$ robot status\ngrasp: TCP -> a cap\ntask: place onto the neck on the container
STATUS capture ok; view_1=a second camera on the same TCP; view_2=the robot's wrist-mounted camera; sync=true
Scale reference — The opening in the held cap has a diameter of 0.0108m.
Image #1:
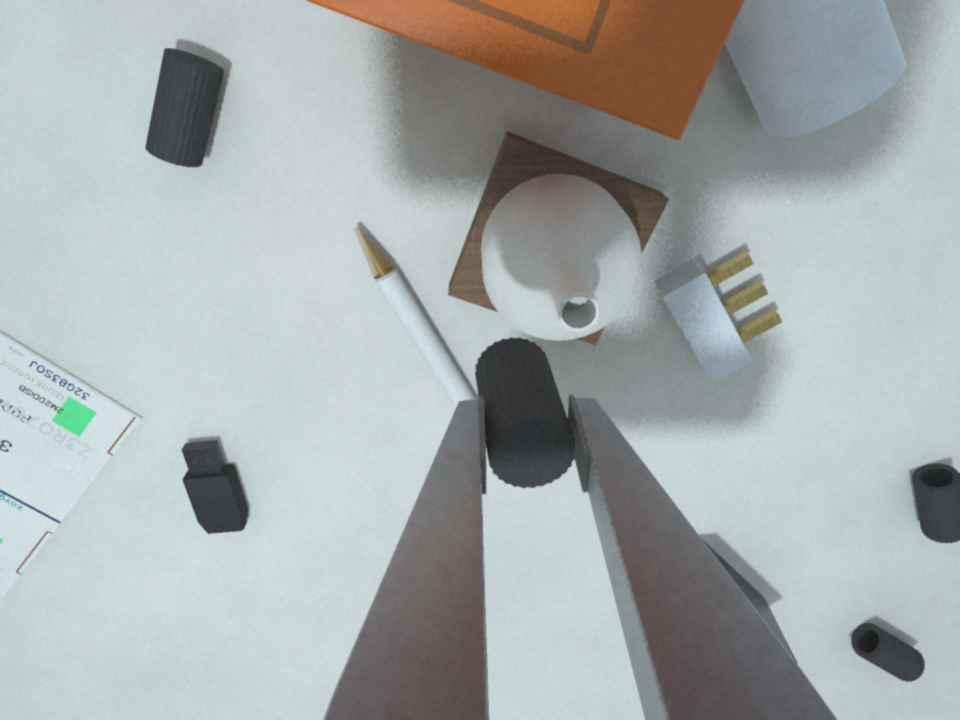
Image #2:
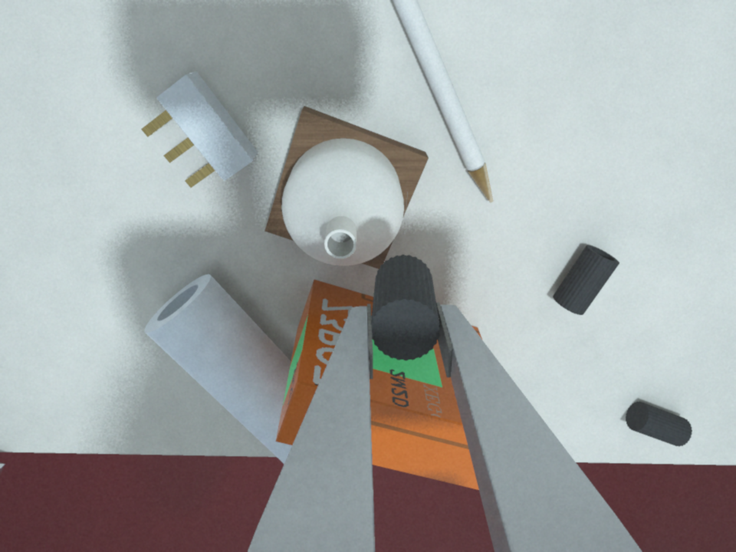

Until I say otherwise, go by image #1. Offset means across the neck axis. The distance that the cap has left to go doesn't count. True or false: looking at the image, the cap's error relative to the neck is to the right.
False
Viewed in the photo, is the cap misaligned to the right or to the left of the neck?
Left
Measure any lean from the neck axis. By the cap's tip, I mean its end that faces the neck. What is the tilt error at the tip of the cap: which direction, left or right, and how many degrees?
Left, 3°
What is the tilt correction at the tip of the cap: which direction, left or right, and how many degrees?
Right, 3°
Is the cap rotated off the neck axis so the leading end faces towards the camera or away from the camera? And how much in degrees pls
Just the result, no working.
towards, 5 degrees
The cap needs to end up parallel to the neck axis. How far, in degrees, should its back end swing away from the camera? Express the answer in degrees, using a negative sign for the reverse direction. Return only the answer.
-5
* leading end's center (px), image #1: [511, 369]
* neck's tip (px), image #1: [578, 312]
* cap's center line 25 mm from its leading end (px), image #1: [530, 446]
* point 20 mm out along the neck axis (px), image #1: [592, 350]
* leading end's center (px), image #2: [403, 281]
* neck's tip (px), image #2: [340, 244]
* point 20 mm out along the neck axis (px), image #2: [338, 272]
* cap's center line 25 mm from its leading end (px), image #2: [404, 325]
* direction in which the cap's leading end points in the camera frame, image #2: [0.05, -0.39, 0.92]
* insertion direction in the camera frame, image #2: [-0.02, -0.45, 0.89]
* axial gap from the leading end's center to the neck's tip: 27.0 mm
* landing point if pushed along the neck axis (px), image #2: [396, 241]
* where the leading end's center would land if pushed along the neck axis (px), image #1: [505, 316]
